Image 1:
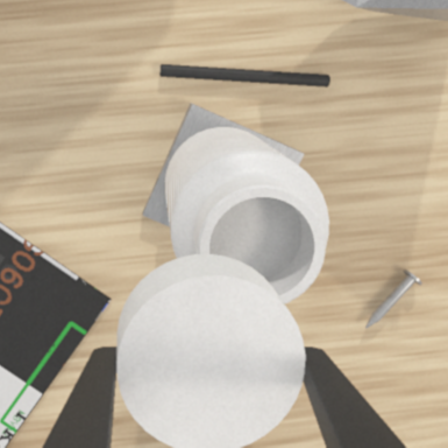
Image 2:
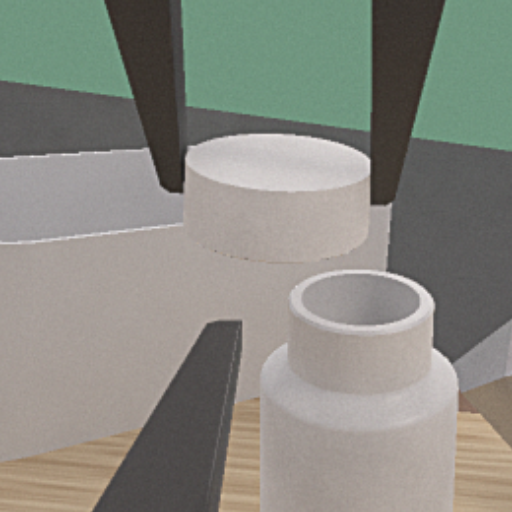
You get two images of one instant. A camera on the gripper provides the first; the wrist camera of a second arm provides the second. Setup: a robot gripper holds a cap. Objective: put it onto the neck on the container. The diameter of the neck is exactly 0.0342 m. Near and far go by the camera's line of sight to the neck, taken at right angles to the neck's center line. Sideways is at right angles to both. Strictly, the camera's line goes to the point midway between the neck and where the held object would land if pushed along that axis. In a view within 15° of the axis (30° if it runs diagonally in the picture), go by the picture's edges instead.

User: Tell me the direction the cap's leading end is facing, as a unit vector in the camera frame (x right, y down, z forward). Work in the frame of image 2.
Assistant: [-0.07, 0.98, 0.19]
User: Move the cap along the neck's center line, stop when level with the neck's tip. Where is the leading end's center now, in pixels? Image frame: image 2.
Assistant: (275, 320)
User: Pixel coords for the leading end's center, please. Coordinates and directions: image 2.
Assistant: (276, 225)
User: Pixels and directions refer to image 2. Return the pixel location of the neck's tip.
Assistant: (360, 298)
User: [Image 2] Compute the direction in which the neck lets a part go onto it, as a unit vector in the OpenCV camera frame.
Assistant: [-0.02, 0.98, 0.18]
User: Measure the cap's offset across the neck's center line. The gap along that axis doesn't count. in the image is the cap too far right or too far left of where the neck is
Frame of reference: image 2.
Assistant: too far left
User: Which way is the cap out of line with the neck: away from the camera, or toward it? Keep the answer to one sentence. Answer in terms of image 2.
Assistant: It is out of line toward the camera.
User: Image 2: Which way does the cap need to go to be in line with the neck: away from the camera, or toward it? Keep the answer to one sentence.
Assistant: It needs to go away from the camera.
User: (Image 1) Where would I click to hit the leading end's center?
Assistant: (202, 336)
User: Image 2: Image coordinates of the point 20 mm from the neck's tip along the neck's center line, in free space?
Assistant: (362, 216)
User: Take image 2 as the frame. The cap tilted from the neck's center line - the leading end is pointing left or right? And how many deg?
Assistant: 3° left
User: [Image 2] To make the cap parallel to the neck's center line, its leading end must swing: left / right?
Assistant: right
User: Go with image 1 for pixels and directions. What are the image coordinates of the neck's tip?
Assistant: (261, 248)
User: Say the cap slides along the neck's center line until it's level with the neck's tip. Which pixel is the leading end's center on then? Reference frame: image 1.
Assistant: (195, 301)
